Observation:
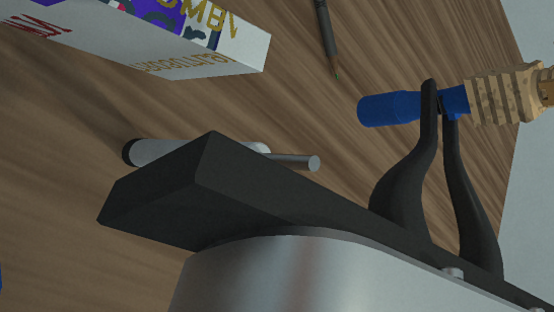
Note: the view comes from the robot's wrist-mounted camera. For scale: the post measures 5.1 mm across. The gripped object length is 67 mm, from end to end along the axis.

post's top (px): [314, 163]
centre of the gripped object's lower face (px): [367, 111]
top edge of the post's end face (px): [314, 155]
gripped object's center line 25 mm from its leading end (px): [431, 103]
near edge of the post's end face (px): [308, 163]
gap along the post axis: 13.7 mm
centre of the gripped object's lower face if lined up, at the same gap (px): [349, 165]
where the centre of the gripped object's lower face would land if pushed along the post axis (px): [334, 112]
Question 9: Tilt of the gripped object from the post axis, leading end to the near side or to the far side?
far side
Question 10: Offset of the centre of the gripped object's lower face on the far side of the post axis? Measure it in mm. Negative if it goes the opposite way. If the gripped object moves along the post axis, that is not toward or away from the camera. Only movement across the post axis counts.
7.9
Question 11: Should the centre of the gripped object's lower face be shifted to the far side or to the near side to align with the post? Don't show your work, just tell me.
near side
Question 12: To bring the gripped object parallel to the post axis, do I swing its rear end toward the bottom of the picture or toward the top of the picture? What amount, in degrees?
4 degrees down
